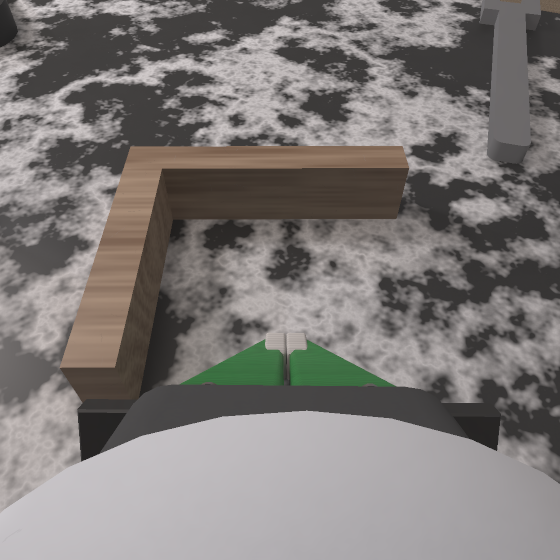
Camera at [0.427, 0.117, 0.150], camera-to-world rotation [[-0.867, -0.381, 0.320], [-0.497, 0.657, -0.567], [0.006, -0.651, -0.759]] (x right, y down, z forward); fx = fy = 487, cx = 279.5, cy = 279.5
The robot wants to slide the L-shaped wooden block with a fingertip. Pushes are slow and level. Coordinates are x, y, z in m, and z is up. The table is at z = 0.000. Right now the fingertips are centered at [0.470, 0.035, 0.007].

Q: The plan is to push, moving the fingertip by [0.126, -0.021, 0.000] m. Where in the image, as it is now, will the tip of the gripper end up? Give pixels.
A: [66, 193]

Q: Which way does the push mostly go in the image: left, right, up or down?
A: left

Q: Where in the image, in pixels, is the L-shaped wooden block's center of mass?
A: [212, 220]

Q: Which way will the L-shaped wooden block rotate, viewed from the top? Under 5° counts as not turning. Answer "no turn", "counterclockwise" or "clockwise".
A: clockwise

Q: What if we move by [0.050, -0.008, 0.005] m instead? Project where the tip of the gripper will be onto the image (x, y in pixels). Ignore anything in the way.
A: [183, 266]

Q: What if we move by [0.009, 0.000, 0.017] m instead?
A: [261, 304]
